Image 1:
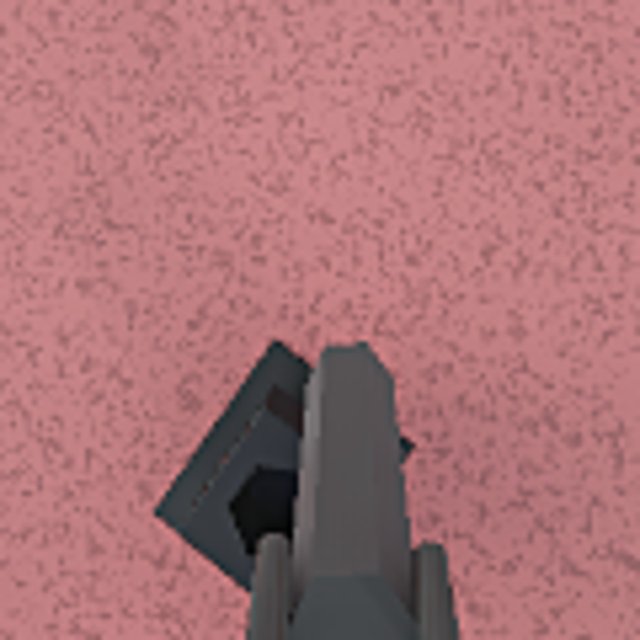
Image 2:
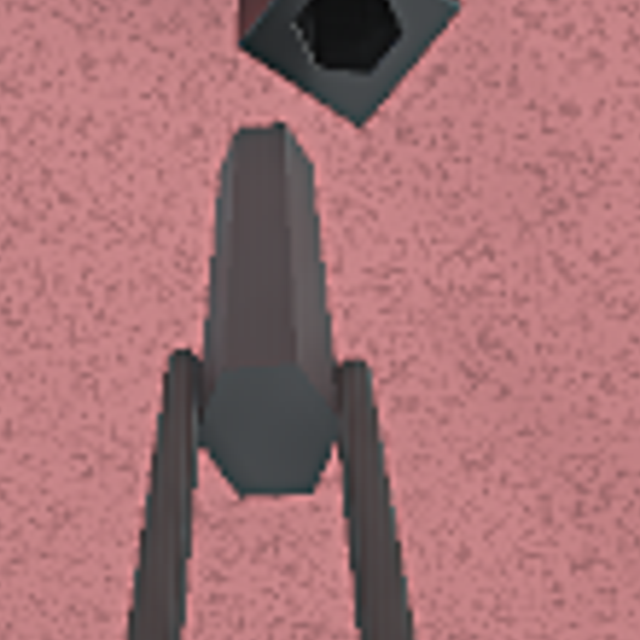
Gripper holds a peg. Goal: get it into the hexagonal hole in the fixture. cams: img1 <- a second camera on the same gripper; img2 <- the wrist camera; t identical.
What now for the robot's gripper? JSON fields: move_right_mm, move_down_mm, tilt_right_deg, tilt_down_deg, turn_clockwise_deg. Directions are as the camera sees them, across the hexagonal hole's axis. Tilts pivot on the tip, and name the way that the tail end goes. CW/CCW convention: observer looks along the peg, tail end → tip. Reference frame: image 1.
{"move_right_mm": -12.8, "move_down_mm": 21.3, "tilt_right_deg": 1, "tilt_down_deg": -13, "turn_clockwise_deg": 12}
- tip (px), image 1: [350, 380]
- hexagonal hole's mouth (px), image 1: [276, 514]
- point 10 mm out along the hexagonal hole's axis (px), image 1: [272, 526]
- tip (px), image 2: [265, 164]
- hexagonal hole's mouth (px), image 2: [347, 28]
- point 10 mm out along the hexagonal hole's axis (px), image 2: [351, 59]
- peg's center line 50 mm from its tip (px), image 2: [267, 302]
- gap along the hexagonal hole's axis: 2.4 mm
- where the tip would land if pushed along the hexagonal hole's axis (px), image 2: [265, 156]
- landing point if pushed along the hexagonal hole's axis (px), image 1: [350, 379]
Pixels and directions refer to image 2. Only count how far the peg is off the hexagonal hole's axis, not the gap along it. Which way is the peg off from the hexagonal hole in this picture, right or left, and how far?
Left, 13.3 mm
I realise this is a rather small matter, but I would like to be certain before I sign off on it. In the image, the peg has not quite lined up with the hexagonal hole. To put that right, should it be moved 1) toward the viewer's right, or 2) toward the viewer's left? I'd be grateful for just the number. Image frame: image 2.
1
